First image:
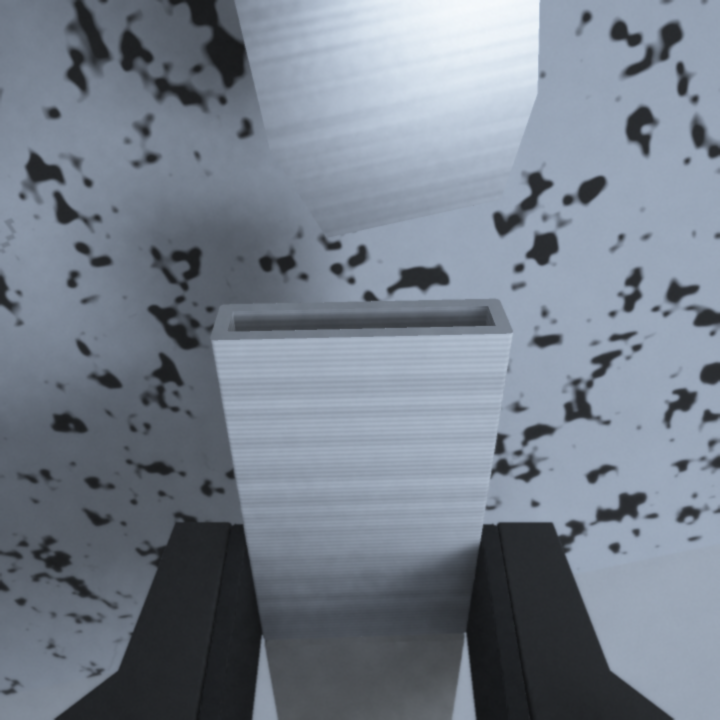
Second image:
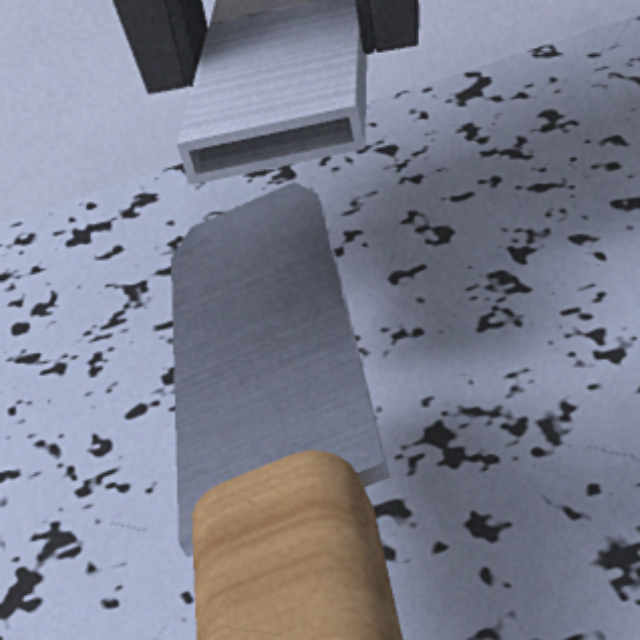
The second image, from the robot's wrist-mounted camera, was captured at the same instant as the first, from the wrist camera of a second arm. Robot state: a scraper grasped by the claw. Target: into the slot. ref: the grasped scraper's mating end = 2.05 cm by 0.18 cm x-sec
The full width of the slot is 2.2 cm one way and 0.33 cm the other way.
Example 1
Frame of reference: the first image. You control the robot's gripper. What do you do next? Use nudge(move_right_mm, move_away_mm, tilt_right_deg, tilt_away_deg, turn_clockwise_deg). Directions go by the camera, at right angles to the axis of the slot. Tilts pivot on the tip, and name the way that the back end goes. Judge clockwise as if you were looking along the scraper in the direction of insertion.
nudge(-4.2, -4.4, 8, 2, 9)

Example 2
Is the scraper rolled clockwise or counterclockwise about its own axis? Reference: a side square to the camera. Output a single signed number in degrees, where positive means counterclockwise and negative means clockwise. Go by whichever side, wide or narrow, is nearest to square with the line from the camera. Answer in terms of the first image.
11.8
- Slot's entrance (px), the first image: [361, 318]
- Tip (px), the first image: [413, 216]
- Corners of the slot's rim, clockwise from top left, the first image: [232, 311], [488, 305], [495, 325], [227, 331]
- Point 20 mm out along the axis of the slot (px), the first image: [359, 56]
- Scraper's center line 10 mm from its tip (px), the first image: [399, 89]
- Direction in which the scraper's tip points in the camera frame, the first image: [0.15, 0.79, 0.60]
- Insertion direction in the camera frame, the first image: [0.01, 0.82, 0.58]
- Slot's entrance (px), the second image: [271, 146]
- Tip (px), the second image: [243, 207]
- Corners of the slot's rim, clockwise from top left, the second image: [188, 150], [349, 116], [354, 141], [195, 174]
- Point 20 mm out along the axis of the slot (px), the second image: [261, 216]
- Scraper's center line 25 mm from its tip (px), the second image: [254, 292]
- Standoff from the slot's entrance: 7.2 mm
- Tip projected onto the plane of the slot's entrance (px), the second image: [247, 183]
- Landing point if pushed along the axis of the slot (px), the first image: [410, 293]
